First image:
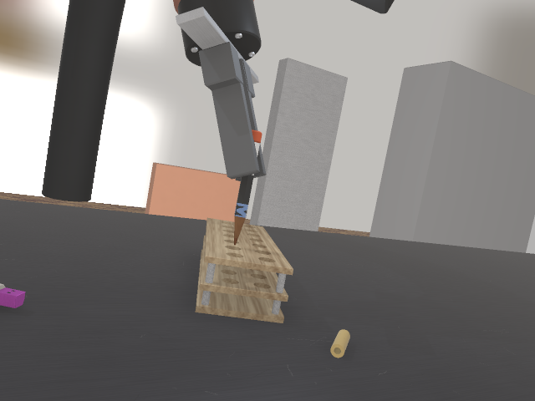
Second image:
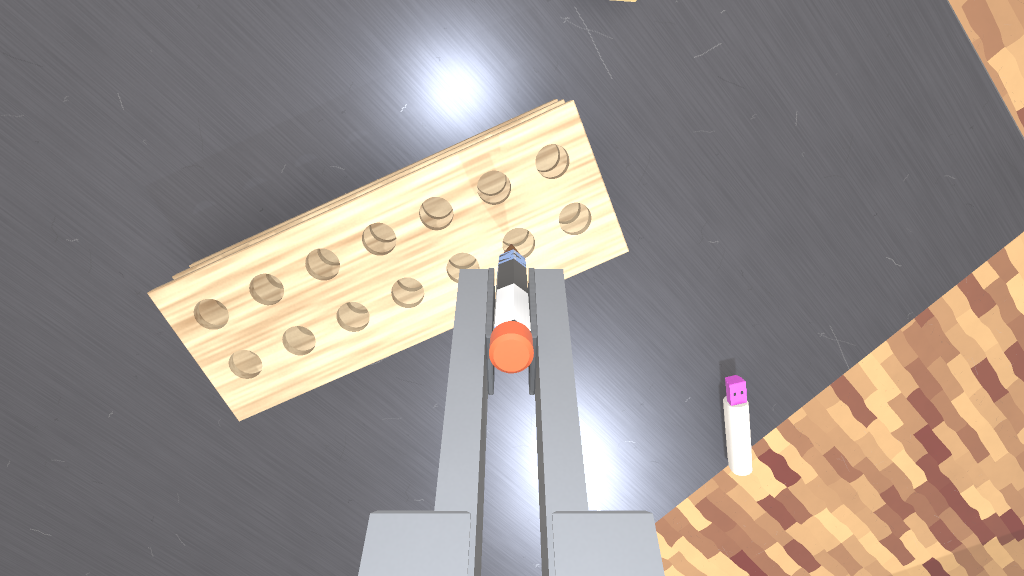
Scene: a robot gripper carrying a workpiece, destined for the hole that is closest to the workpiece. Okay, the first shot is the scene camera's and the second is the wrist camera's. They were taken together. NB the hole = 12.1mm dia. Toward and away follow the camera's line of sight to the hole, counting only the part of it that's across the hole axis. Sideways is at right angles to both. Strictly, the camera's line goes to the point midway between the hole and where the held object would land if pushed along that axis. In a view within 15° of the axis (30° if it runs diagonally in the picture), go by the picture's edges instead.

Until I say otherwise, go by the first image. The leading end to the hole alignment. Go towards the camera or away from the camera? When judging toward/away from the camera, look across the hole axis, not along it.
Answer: Towards

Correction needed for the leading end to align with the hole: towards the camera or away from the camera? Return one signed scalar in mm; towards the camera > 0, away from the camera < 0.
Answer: +2.7

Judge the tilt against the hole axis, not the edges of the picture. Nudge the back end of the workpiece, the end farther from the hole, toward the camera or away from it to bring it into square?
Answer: Toward the camera
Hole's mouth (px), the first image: (233, 247)
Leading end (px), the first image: (234, 245)
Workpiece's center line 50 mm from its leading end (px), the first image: (247, 178)
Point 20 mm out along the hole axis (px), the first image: (237, 221)
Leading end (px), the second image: (511, 245)
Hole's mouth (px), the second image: (518, 243)
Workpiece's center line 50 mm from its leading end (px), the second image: (511, 295)
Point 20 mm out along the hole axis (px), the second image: (525, 259)
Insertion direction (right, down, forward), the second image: [-0.09, -0.33, 0.94]
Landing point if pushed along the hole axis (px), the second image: (511, 244)
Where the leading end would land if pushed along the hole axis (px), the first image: (234, 247)

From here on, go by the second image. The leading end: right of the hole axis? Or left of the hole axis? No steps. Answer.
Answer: Left

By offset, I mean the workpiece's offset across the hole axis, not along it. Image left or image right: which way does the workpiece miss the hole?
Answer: Image left
